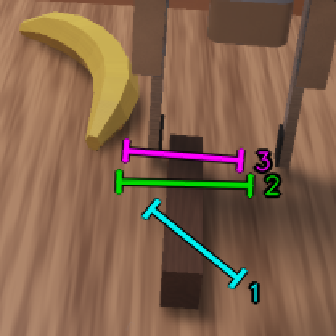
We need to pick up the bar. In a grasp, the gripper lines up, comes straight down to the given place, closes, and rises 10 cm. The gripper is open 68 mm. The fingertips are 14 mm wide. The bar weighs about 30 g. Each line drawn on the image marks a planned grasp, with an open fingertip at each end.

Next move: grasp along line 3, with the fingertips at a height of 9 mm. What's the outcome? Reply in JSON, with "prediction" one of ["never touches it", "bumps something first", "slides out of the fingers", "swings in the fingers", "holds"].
{"prediction": "holds"}
